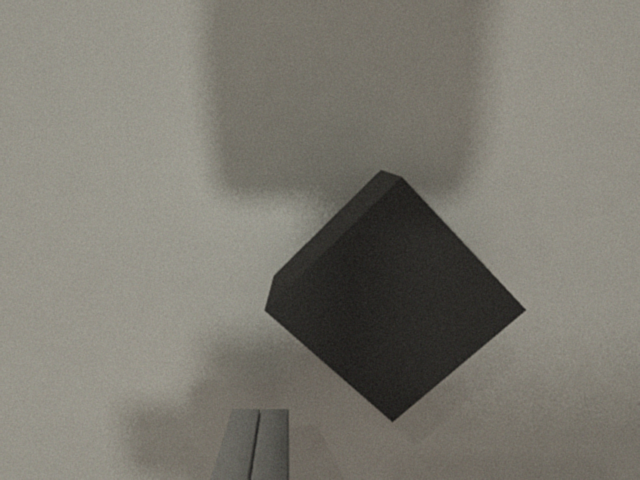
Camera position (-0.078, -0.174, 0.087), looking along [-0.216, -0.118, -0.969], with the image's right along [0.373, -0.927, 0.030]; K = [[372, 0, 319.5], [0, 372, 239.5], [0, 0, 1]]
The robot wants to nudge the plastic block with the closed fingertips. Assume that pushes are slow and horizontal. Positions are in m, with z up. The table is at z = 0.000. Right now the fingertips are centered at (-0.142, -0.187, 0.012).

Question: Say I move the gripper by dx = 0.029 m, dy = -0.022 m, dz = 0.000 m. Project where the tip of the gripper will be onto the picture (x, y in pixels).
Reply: (395, 354)

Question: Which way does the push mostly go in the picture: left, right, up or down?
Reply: right

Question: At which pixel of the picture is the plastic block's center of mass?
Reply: (386, 290)

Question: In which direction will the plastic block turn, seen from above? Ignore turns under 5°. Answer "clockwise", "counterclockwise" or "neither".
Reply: counterclockwise
